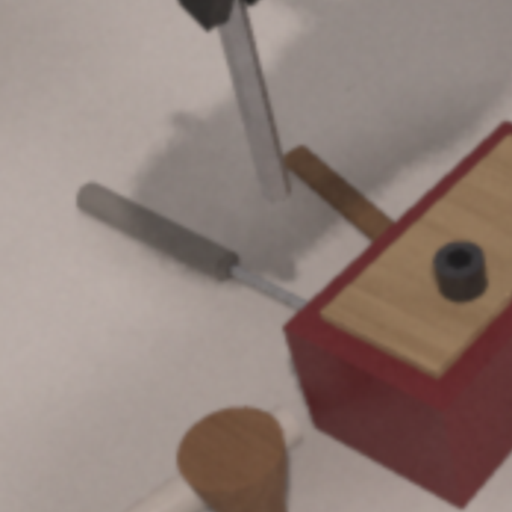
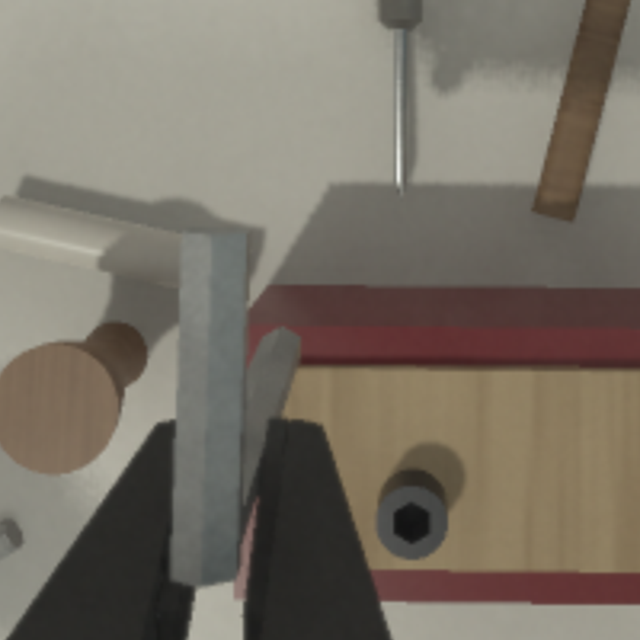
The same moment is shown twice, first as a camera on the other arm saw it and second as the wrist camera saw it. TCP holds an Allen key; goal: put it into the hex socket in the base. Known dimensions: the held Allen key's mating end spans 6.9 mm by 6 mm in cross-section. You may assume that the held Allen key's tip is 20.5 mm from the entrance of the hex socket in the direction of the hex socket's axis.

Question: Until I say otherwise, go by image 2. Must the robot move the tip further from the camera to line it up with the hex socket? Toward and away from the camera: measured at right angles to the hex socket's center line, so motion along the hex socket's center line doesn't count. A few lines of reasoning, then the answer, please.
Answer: Image 2: tip at (281, 347), hex socket at (411, 523)
Image 1: tip at (277, 195), hex socket at (458, 258)
Let g be the gap along the axis, d the offset away from image 2's camera, and s the offset to the right in image 2
s ≈ -27.8 mm
In image 2 it looks -25.0 mm out along the axis: 0.35 g + 0.92 d + 0.16 s = -25.0
In image 1 it looks 21.3 mm out along the axis: 0.71 g - 0.59 d + 0.39 s = 21.3
Solving: g = 20.3 mm, d = -30.1 mm
Answer: Yes
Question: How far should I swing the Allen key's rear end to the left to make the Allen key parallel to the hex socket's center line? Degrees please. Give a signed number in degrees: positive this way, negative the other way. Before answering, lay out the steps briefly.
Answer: Tip at (281, 347)
50 mm back along its center line: (245, 439)
If it were straight, that would be at (227, 446)
The difference has a component of 15.8 px to the right
At about 8.48 px/mm, that's 15.8 / 8.48 = 1.9 mm
Its rear end leans asin(1.9 / 50) = 2° that way, so its tip points to the left
Answer: 2
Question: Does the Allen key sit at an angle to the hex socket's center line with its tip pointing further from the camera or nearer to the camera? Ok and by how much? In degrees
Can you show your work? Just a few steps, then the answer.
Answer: If it were straight, the Allen key would be seen about 15° from end-on
It's seen about 13° from end-on
Its rear end leans 15 - 13 = 2° nearer to the camera, so its tip points further from the camera
Answer: Further, 2°
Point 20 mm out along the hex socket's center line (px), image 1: (449, 200)
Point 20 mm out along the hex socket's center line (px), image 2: (409, 571)
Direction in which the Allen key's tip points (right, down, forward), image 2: [-0.03, 0.05, 1.00]
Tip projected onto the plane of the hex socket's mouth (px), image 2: (296, 320)
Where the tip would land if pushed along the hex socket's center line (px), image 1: (295, 255)
